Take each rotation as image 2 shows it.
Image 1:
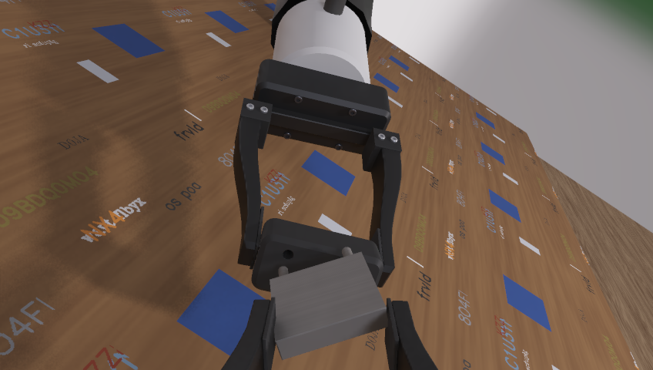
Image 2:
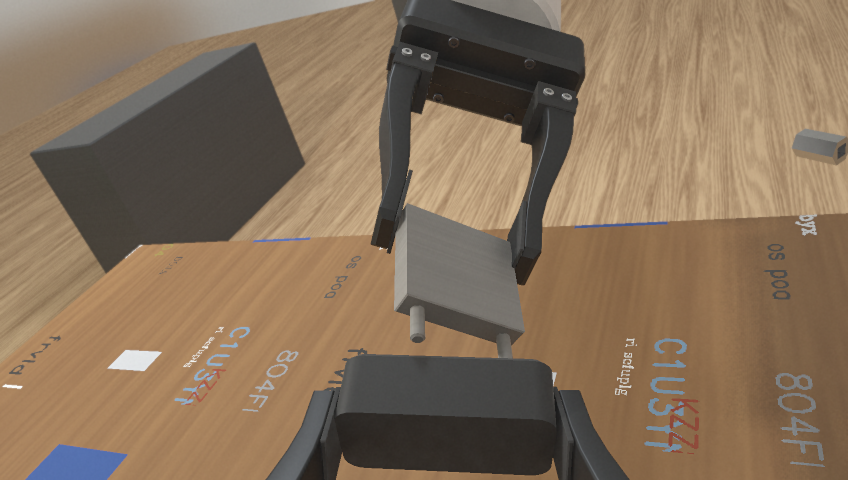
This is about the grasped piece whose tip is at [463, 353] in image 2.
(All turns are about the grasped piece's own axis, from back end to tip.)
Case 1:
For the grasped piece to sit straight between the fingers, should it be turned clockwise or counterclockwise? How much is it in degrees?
Counterclockwise, 14.4°
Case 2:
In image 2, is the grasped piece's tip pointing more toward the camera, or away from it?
Toward
